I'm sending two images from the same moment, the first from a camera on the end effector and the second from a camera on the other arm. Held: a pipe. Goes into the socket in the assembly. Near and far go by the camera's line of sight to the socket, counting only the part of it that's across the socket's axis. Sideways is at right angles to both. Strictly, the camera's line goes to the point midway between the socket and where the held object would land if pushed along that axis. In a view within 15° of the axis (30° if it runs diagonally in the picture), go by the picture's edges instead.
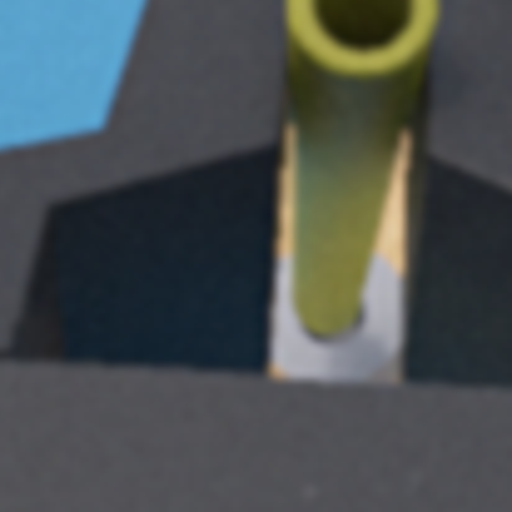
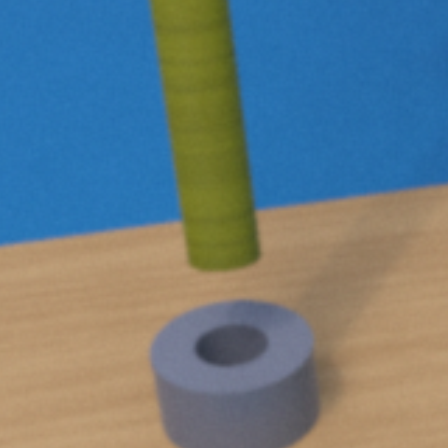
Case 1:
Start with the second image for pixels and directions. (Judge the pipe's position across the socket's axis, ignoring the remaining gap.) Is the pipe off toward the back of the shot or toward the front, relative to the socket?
Toward the back
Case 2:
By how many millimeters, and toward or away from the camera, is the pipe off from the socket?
2 mm away from the camera.
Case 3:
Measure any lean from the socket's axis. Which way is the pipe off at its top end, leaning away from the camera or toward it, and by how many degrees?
Away from the camera, 11°
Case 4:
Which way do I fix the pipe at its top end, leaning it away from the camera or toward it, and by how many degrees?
Toward the camera, 11°
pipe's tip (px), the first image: (326, 300)
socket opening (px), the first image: (331, 312)
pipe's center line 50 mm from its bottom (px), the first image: (335, 232)
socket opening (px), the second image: (231, 345)
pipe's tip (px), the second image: (224, 258)
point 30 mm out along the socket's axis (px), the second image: (203, 144)
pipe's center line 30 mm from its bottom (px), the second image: (193, 27)
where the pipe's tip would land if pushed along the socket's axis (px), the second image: (235, 337)
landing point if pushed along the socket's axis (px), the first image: (339, 322)
